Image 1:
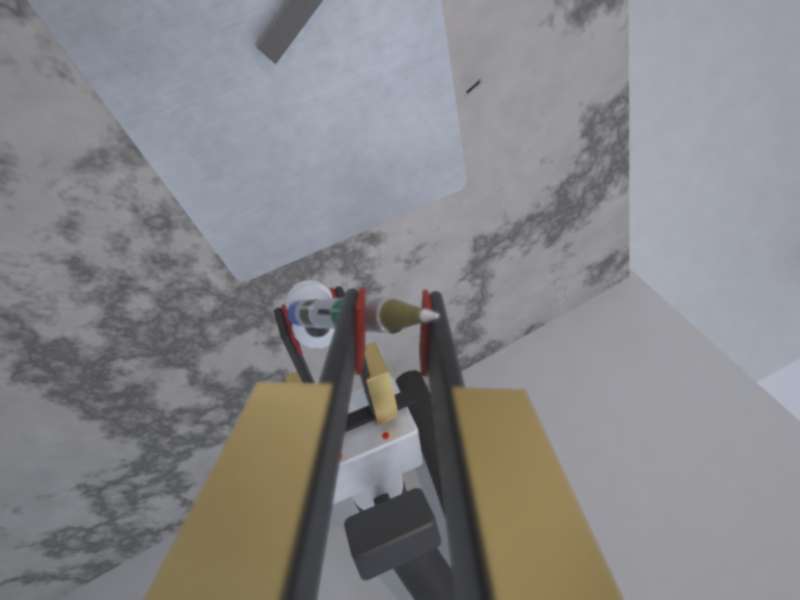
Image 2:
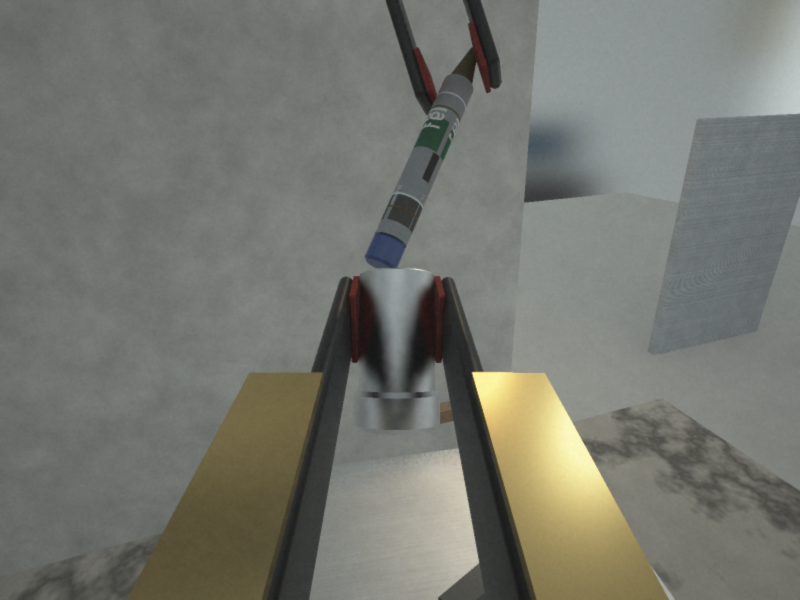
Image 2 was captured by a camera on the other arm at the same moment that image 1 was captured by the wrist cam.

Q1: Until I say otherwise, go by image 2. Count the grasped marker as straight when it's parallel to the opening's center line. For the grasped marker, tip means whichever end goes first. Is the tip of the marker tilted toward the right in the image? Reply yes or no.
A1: no

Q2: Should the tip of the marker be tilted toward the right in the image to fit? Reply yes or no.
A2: yes

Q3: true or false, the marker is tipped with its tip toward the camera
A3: true

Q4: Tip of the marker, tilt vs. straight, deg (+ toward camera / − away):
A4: 6°

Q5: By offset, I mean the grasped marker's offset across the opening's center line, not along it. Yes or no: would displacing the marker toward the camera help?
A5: Yes

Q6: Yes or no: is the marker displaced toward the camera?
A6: No
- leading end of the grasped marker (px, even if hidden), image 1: (299, 312)
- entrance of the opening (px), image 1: (317, 325)
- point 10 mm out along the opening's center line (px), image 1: (319, 330)
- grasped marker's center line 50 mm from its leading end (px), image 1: (350, 314)
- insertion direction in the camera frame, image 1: [-0.27, -0.22, 0.93]
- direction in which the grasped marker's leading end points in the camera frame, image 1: [-0.58, 0.01, 0.82]
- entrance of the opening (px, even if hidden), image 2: (397, 274)
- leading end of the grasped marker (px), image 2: (379, 265)
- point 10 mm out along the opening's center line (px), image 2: (397, 244)
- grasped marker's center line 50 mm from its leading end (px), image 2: (431, 147)
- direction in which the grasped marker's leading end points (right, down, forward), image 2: [-0.38, 0.90, -0.21]
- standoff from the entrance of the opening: 5 mm
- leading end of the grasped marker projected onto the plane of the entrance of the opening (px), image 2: (379, 279)
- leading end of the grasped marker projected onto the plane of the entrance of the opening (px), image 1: (298, 310)

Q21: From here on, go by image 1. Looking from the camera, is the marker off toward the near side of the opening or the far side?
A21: Near side

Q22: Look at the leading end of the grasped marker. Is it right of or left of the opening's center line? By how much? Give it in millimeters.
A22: left, 7 mm

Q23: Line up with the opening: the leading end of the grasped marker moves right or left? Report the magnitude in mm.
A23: right, 7 mm
